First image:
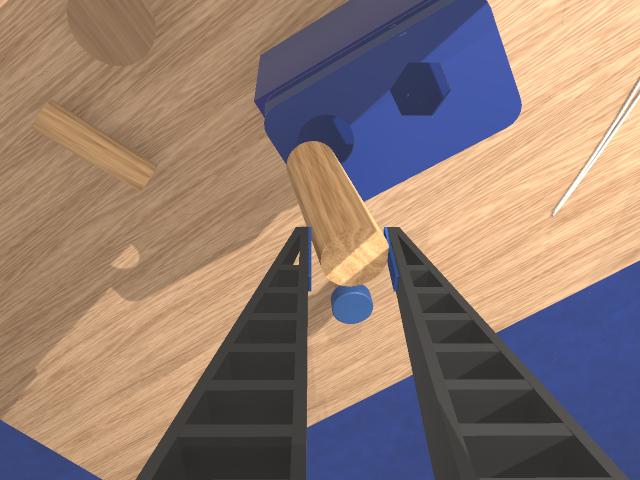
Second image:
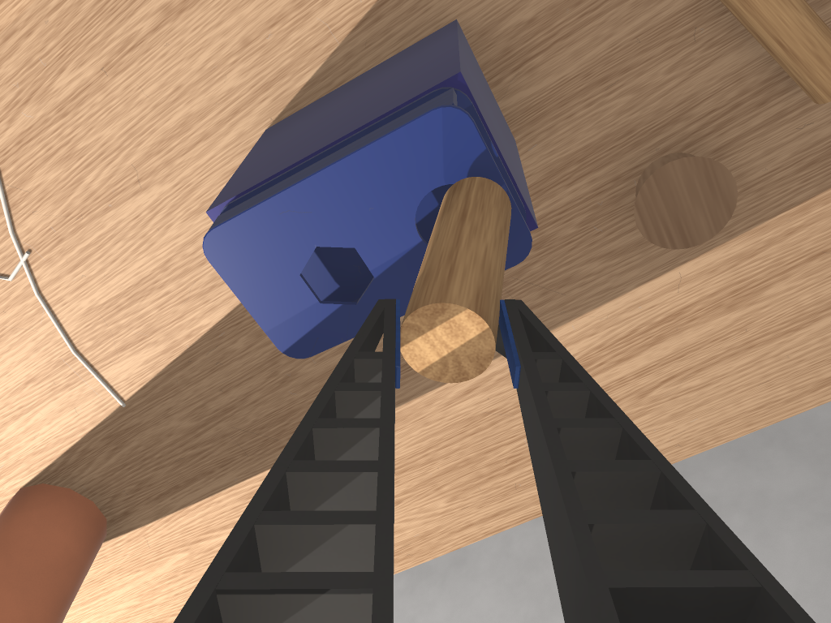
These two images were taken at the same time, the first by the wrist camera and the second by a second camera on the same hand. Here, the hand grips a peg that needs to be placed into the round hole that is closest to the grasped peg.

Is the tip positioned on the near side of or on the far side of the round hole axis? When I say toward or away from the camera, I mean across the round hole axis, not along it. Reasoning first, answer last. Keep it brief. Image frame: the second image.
The second image: tip at (476, 209), round hole at (453, 220)
The first image: tip at (311, 165), round hole at (325, 142)
Let g be the gap along the axis, d the offset away from the second image's camera, and s the offset to the right in the second image
s ≈ 8.2 mm
In the second image it looks -3.4 mm out along the axis: 0.42 g + 0.91 d - 0.04 s = -3.4
In the first image it looks 8.7 mm out along the axis: 0.37 g - 0.92 d - 0.12 s = 8.7
Solving: g = 8.3 mm, d = -7.2 mm
Final answer: Near side
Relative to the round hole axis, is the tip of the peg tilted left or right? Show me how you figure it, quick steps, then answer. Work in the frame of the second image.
Tip at (476, 209)
50 mm back along its center line: (460, 281)
If it were straight, that would be at (482, 281)
The difference has a component of 22.2 px left
At about 3.51 px/mm, that's 22.2 / 3.51 = 6.3 mm
Its back end leans asin(6.3 / 50) = 7° that way, so its tip points right
Final answer: Right
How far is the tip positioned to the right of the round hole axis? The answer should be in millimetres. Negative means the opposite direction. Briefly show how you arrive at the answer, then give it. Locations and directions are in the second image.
Tip at (476, 209), round hole at (453, 220)
Gap along the axis ≈ 8.4 mm
Pushed straight in, it lands at (475, 200)
Its miss has a component of 22.8 px right
Scale that way ≈ 2.78 px/mm
Offset = 22.8 / 2.78 = 8.2 mm
Final answer: +8.2
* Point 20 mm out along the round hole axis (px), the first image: (329, 159)
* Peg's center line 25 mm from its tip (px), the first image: (322, 187)
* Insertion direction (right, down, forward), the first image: [-0.07, -0.53, 0.85]
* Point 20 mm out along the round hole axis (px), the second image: (454, 245)
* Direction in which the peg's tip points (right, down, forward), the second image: [0.17, -0.54, 0.83]
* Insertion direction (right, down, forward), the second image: [0.04, -0.54, 0.84]
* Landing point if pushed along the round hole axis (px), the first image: (310, 158)
